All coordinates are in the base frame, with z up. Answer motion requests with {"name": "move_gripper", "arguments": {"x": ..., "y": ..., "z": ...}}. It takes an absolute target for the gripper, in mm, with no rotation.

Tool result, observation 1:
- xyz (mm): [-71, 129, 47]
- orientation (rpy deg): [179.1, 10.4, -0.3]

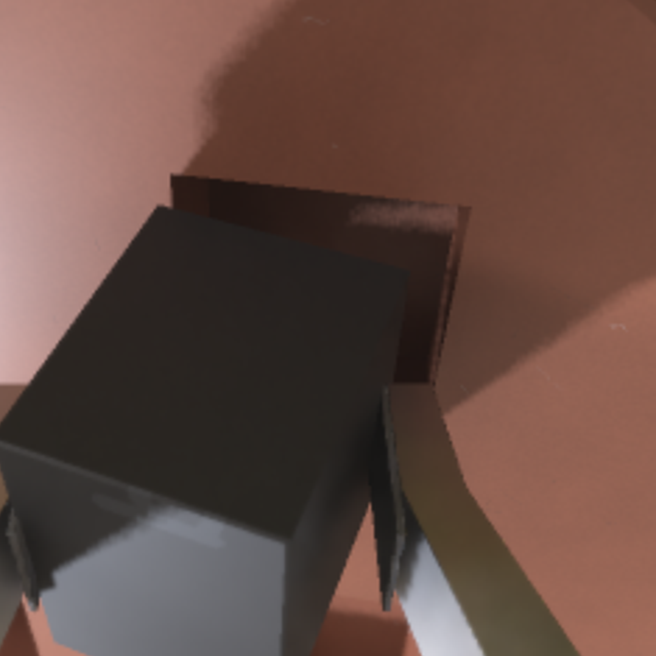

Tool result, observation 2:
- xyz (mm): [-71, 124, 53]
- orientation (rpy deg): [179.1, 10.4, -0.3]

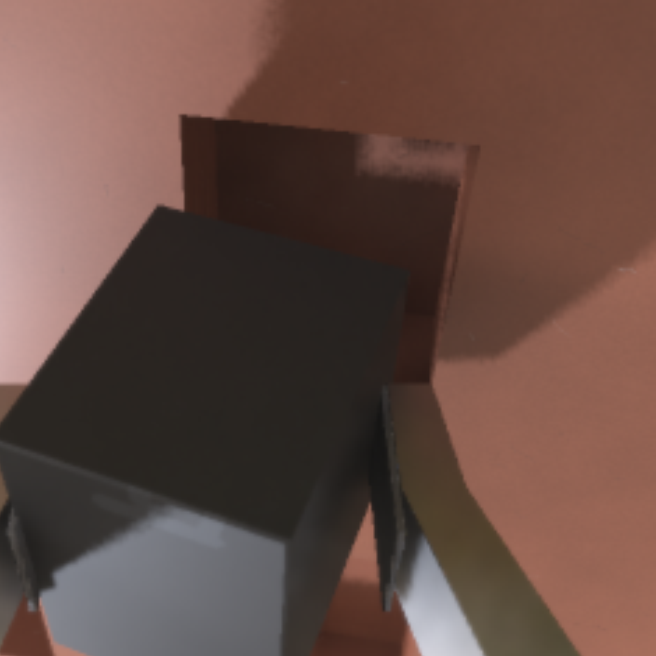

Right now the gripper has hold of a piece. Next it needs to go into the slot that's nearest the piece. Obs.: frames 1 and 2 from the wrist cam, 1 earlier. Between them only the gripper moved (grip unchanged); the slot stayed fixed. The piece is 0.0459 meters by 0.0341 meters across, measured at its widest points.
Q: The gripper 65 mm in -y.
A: {"name": "move_gripper", "arguments": {"x": -71, "y": 59, "z": 53}}
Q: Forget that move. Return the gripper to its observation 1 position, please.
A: {"name": "move_gripper", "arguments": {"x": -71, "y": 129, "z": 47}}
